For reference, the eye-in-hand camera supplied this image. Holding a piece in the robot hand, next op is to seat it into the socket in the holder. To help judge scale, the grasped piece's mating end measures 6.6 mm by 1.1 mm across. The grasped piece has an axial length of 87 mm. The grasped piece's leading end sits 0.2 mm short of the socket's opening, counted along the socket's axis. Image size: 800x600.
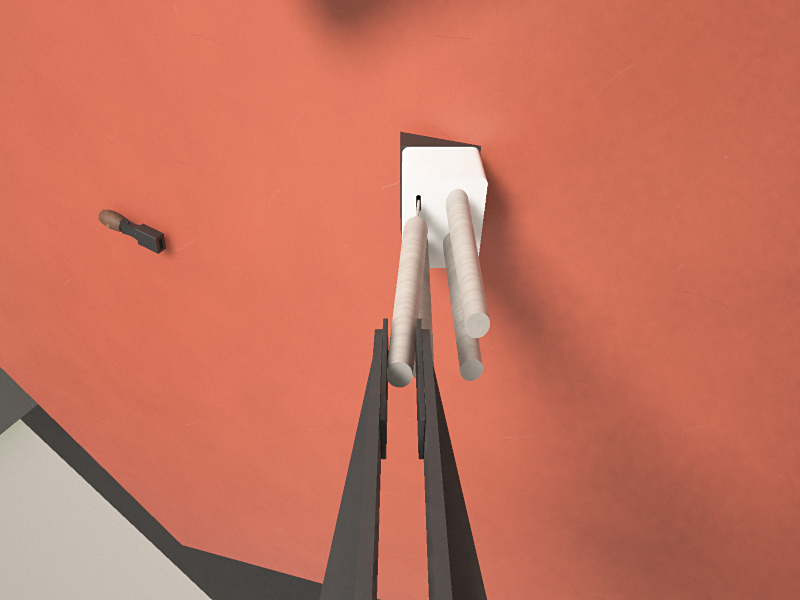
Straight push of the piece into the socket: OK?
No. Swing the piece's tail end 4.9° right, pivoting on its tip. Twist it 2.9° counterclockwise, as seen from its tail end. Move the piece 1.5 mm to the near side. Then push it straight in.

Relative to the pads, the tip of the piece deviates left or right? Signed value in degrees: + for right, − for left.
4.9
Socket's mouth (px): (418, 203)
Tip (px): (418, 207)
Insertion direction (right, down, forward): [0.00, -0.65, 0.76]
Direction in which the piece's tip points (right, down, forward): [0.09, -0.65, 0.76]
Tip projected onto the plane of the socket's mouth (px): (418, 206)
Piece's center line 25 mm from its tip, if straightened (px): (420, 243)
